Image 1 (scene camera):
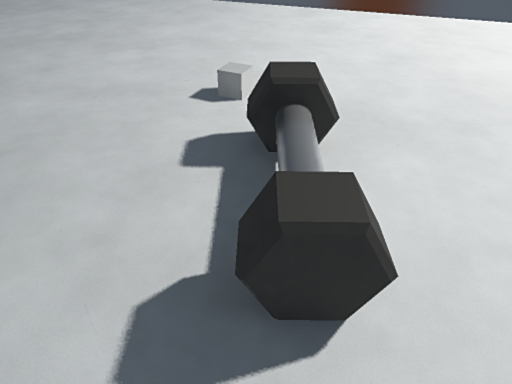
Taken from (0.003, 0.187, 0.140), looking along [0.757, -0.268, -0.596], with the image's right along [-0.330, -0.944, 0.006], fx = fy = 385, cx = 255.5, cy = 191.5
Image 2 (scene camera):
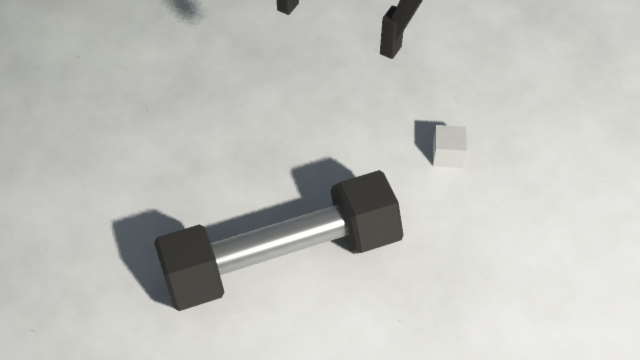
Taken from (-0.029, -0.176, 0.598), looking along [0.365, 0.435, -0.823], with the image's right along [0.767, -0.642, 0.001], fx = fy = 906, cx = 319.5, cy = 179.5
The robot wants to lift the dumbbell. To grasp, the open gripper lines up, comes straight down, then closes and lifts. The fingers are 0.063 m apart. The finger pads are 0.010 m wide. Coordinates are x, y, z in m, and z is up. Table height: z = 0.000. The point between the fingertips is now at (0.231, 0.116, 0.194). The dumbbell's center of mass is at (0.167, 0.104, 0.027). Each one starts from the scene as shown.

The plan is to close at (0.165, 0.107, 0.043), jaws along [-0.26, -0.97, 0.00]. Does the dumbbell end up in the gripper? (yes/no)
no

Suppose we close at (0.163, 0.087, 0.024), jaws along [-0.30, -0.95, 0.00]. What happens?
It's held firmly, and lifts cleanly.
